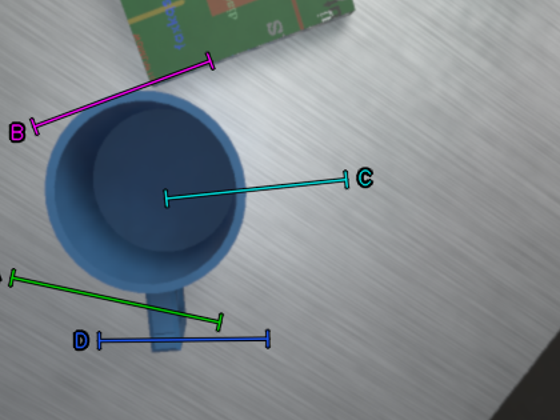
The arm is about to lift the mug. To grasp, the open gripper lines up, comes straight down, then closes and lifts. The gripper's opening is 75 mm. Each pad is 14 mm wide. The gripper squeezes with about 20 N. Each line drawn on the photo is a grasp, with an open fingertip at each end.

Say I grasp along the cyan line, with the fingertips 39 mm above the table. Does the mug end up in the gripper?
Yes.
